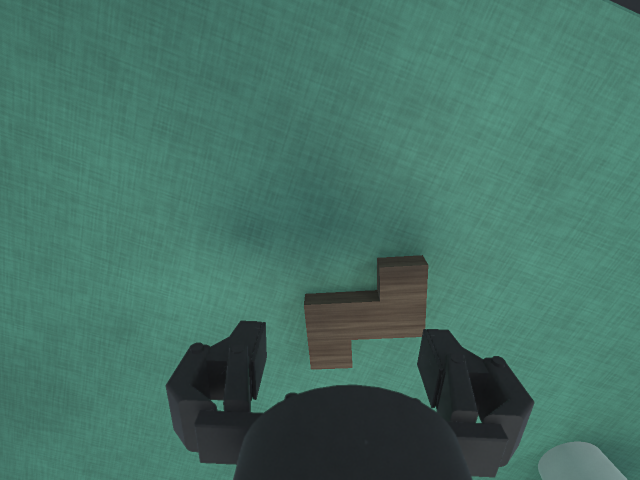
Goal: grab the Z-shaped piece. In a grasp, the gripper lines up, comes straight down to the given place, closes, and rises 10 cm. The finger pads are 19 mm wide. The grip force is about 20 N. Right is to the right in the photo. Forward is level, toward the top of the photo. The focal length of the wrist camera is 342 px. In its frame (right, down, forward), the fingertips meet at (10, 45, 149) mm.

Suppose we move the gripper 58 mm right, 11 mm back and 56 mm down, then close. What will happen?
The fingers miss it, and close on air.

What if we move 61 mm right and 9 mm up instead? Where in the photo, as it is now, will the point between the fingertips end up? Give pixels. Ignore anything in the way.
(494, 360)

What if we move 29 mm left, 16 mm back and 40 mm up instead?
(263, 452)

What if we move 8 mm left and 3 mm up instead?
(324, 347)

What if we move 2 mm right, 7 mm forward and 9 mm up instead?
(349, 344)

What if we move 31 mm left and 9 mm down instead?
(274, 329)

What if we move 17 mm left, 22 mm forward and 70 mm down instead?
(312, 235)

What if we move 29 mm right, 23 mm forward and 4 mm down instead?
(412, 293)

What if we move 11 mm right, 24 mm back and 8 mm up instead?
(367, 398)
